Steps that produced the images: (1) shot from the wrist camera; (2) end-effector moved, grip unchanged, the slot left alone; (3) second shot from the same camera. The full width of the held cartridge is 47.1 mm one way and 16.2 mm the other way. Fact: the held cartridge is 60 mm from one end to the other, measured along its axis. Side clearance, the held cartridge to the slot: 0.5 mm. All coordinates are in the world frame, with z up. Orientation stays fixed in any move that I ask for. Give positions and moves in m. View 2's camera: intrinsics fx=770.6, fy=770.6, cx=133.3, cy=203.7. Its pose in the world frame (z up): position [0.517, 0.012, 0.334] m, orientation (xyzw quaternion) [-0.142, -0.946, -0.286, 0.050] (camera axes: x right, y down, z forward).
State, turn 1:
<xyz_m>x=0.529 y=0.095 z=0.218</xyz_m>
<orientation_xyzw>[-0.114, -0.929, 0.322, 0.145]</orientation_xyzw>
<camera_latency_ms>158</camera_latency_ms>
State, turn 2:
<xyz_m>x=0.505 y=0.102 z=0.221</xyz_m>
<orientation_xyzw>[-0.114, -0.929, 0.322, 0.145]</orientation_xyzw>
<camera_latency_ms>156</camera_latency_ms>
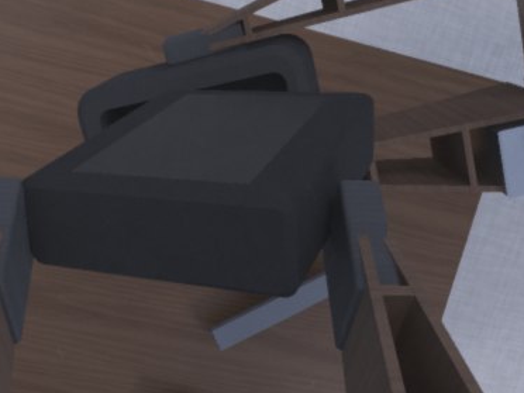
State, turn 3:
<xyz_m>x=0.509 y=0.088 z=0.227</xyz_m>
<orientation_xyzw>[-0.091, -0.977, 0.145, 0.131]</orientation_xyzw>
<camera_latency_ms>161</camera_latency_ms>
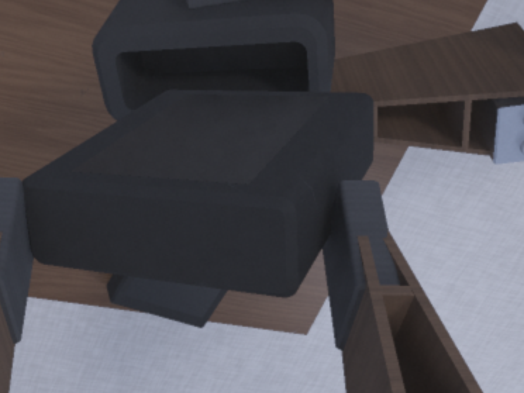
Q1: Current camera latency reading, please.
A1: 161 ms

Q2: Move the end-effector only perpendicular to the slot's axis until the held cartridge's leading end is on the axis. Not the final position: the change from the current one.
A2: x=0.015 y=0.000 z=-0.007

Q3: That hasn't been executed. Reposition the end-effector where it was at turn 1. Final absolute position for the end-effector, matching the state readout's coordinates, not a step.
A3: x=0.529 y=0.095 z=0.218
